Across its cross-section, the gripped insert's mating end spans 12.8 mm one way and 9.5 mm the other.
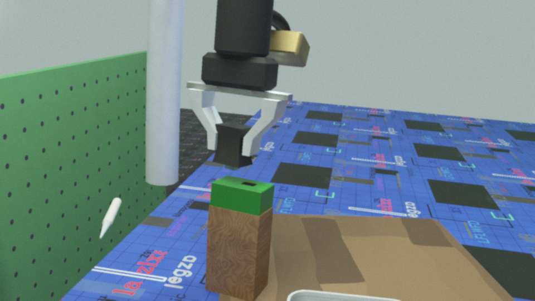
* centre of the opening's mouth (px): (249, 184)
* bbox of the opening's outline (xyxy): [240, 181, 257, 186]
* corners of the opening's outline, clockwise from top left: (240, 183), (244, 181), (257, 184), (253, 186)
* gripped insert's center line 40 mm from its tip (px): (235, 127)
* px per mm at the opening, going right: 1.1
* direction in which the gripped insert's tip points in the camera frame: [-0.09, 0.98, 0.20]
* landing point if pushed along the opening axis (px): (231, 180)
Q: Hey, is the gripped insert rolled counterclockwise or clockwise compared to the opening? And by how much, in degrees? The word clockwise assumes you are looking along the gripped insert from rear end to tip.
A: Unclear from this view: somewhere between 16° clockwise and 20° counterclockwise. I'd look again from closer, or from another side.
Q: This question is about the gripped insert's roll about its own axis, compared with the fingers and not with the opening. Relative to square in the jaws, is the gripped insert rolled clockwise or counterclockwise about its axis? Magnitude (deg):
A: Can't tell exactly from this view: probably between 22° clockwise and 14° counterclockwise. I'd look again from closer, or from another side.
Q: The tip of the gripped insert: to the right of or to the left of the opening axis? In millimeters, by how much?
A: left, 17 mm
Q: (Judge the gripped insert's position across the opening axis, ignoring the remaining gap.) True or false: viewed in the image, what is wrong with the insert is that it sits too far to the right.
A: False
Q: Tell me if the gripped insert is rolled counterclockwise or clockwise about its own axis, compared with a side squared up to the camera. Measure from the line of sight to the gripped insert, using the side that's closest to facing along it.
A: clockwise
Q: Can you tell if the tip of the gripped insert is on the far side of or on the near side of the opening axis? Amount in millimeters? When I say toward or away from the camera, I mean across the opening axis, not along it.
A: Hard to tell from this view: probably between 4 mm to the far side and 19 mm to the far side. I'd look again from closer, or from another side.
